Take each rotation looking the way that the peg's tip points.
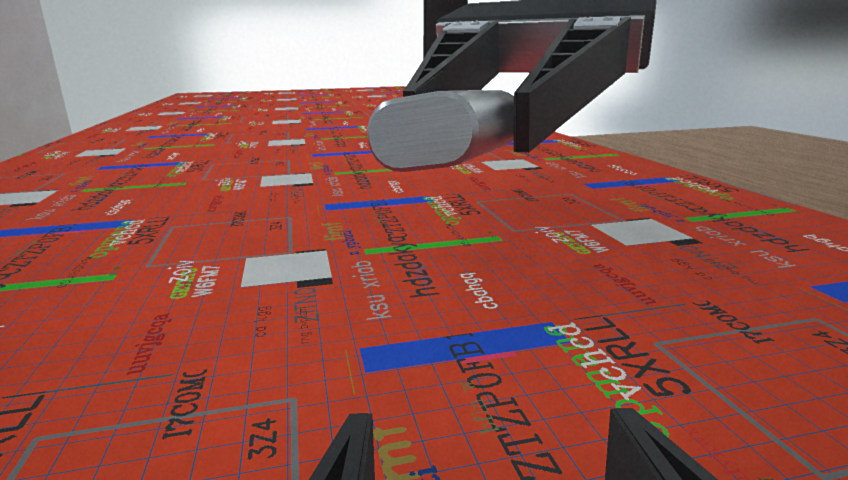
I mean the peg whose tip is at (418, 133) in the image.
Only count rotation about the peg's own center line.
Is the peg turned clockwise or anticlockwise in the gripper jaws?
clockwise
